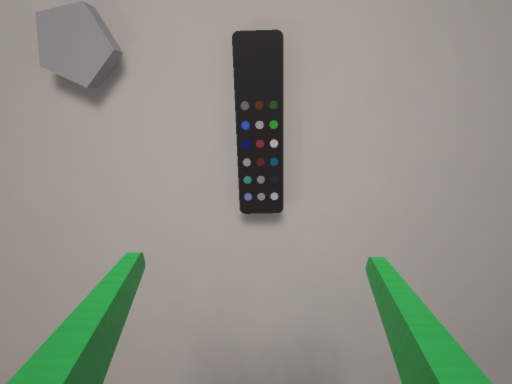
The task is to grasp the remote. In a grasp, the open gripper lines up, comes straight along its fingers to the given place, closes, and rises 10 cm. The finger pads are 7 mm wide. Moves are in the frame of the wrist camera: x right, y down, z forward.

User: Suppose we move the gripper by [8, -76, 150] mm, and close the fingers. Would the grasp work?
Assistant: Yes.

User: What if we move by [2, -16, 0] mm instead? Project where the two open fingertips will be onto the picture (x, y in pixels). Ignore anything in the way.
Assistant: [148, 216] and [371, 220]

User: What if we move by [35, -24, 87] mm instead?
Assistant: [242, 195] and [370, 198]

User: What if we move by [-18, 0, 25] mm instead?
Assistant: [126, 246] and [311, 250]

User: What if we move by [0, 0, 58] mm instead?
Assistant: [180, 236] and [330, 239]

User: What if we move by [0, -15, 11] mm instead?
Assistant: [153, 217] and [357, 221]

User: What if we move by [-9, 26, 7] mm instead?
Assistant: [129, 315] and [339, 319]

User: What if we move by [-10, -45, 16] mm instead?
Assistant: [136, 150] and [332, 154]

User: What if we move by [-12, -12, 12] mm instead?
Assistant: [126, 224] and [329, 228]
